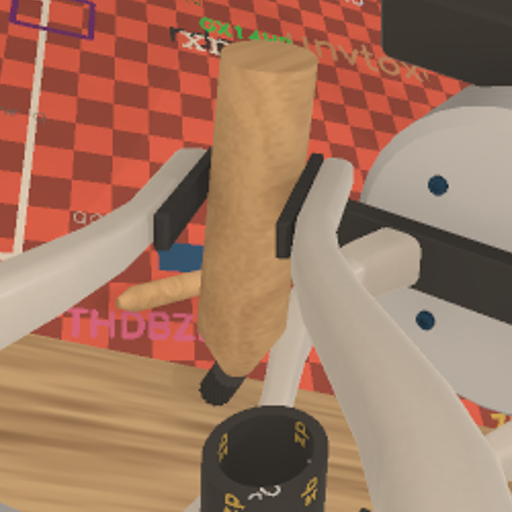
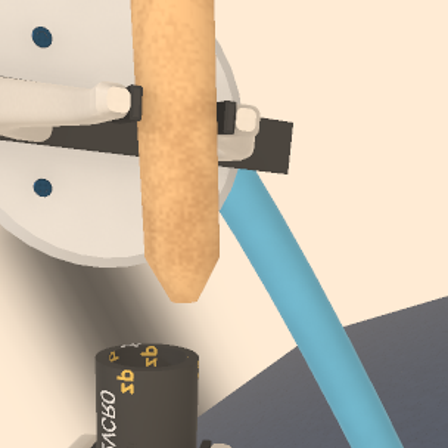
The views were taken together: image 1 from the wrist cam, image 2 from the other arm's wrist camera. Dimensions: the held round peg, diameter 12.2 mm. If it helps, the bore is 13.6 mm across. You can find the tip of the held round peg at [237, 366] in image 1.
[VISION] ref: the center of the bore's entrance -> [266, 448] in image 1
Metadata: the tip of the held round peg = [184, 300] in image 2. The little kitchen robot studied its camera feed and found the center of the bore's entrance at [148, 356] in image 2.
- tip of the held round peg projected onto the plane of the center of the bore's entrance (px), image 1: [235, 427]
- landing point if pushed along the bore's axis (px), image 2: [183, 360]
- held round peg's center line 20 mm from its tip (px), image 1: [250, 243]

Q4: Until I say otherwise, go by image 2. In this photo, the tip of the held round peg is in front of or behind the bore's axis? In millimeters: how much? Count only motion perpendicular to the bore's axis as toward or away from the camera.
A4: 2.4 mm in front

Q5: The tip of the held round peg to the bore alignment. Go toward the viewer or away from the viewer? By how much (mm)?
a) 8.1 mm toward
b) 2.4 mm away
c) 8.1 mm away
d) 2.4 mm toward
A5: b

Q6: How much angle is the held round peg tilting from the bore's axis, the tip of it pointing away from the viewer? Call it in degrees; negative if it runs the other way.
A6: 0.4

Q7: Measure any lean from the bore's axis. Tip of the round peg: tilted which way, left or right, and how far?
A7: 3.3° to the right

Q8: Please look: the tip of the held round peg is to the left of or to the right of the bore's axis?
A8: right

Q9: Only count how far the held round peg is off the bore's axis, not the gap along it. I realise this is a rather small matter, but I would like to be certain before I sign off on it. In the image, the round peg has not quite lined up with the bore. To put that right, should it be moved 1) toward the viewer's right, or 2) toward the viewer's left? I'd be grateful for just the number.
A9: 2
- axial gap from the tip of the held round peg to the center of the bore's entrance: 10.5 mm
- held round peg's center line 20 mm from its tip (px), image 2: [179, 176]
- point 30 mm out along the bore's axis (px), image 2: [149, 176]
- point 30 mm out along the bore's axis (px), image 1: [275, 262]

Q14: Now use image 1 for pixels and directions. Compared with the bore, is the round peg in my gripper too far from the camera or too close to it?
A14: It's too far from the camera.

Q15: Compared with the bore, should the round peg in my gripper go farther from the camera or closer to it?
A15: It should go closer to the camera.
